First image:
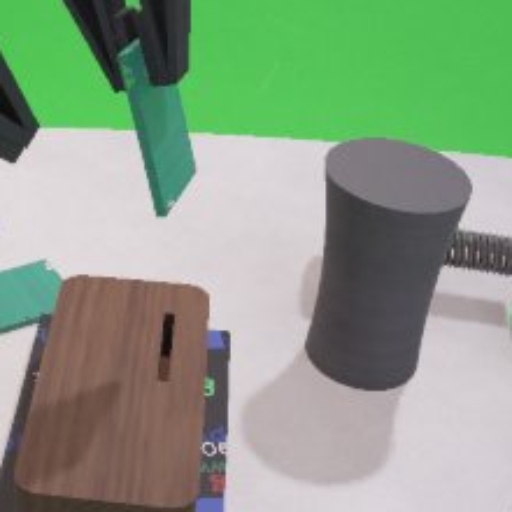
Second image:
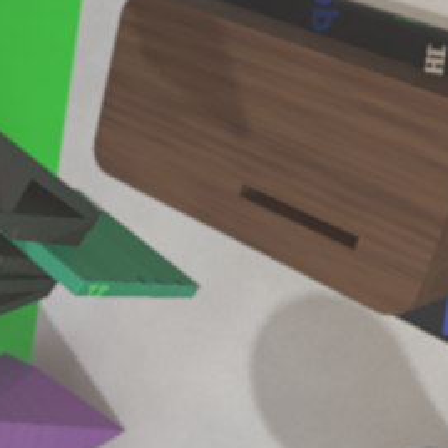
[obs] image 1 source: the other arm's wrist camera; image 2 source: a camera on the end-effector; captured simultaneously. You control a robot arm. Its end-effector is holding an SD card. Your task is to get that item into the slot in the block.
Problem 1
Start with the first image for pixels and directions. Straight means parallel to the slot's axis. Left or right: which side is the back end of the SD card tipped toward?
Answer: Left
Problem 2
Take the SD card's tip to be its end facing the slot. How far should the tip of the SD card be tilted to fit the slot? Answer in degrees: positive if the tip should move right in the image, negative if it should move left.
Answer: -15°
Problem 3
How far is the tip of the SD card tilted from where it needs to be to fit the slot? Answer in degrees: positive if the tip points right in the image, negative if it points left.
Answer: +15°
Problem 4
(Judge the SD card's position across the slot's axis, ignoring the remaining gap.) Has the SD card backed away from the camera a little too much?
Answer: No
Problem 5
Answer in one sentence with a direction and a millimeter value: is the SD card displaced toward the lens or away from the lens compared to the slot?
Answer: It is displaced 1.6 mm toward the lens.
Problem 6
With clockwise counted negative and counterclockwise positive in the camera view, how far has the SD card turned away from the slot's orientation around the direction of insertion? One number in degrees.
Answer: -12°
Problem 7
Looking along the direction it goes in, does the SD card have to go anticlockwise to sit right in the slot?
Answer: Yes
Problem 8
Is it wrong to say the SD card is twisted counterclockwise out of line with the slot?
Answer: Yes
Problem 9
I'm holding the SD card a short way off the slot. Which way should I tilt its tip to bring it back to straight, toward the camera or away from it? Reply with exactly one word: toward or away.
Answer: away
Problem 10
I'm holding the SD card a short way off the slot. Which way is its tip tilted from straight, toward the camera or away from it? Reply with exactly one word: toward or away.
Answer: toward
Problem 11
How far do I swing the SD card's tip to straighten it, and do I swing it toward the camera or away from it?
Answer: 10°, away from the camera
